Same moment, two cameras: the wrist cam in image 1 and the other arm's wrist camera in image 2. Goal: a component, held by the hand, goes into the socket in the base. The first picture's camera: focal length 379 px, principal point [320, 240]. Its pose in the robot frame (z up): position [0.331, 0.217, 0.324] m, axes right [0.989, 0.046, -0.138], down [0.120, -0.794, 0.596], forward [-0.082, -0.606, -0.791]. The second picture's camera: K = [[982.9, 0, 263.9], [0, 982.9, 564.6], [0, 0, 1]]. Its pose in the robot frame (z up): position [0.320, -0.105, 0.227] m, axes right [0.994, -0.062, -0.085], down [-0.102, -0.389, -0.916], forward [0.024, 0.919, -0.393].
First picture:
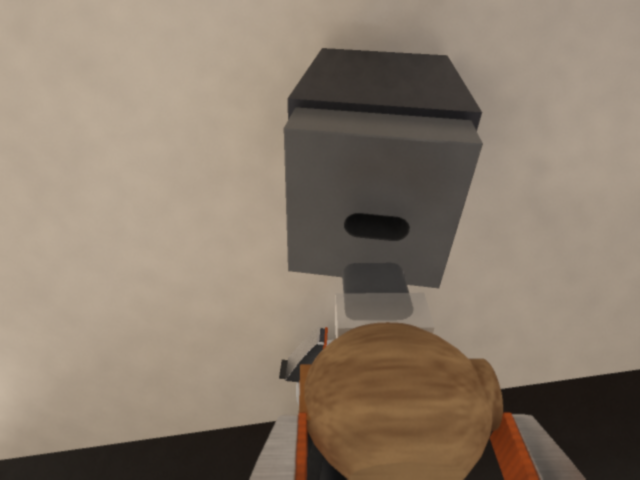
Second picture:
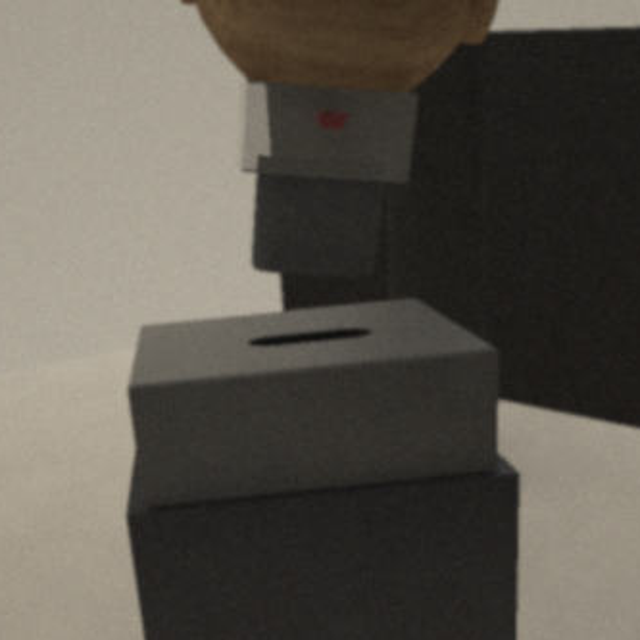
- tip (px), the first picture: [372, 271]
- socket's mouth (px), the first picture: [376, 227]
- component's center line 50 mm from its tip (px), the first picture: [390, 378]
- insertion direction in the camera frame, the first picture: [0.14, -0.60, 0.79]
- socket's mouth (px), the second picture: [310, 337]
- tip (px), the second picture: [312, 272]
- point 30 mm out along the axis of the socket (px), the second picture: [300, 198]
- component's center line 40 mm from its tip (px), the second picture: [329, 60]
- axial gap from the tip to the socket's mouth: 16 mm
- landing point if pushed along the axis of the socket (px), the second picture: [316, 346]
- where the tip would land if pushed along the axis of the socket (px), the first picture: [373, 248]

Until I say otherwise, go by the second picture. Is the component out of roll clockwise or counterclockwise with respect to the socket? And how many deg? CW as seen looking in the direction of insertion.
counterclockwise, 2°

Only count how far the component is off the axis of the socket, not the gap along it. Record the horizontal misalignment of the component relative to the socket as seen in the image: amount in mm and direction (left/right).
1 mm right

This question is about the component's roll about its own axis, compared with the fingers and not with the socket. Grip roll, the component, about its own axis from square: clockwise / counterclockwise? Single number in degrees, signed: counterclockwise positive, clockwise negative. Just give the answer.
0

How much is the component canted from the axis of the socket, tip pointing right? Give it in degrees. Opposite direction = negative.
-9

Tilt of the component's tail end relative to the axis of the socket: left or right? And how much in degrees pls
right, 9°

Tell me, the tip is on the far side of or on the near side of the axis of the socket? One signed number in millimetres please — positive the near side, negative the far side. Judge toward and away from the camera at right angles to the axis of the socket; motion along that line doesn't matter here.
12

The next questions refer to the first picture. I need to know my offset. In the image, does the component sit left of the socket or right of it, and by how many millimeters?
Left of it, 1 mm

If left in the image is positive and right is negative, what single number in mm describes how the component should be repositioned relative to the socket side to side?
-1 mm
